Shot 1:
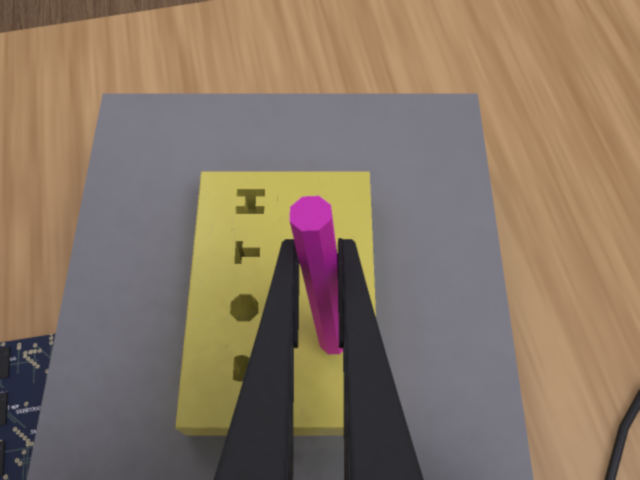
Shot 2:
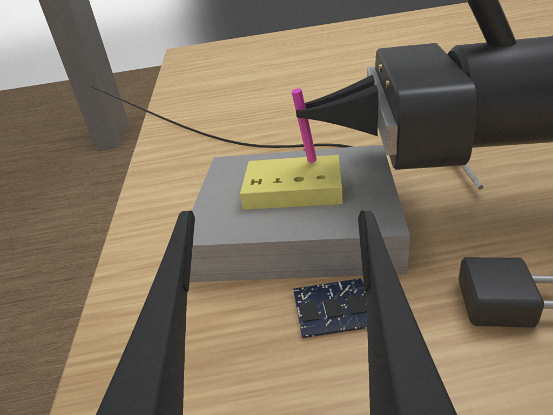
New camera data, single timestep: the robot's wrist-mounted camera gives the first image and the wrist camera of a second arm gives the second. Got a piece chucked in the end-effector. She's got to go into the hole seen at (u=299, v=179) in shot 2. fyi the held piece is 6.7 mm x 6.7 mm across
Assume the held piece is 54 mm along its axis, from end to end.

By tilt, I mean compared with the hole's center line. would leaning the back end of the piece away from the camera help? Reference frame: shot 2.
yes
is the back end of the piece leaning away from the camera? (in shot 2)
no
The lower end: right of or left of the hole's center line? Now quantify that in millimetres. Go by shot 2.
Right, 10.5 mm
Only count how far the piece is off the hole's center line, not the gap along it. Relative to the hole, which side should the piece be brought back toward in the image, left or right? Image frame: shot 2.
Left
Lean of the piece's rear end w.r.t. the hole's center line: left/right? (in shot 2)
Left
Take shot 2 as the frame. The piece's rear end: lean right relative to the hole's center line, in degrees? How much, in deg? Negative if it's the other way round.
-7
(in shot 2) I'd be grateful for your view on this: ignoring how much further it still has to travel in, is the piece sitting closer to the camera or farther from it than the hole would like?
farther
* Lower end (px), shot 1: [333, 341]
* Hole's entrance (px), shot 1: [244, 307]
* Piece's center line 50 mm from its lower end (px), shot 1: [313, 227]
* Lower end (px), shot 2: [312, 159]
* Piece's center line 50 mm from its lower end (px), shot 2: [297, 96]
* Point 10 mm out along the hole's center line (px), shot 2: [297, 166]
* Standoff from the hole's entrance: 2.5 mm
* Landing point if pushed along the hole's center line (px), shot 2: [312, 163]
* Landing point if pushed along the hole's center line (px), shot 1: [333, 343]
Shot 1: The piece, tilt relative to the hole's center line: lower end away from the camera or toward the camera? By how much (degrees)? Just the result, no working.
Toward, 7°
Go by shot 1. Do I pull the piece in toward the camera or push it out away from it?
Push it out away from the camera, 12.8 mm.
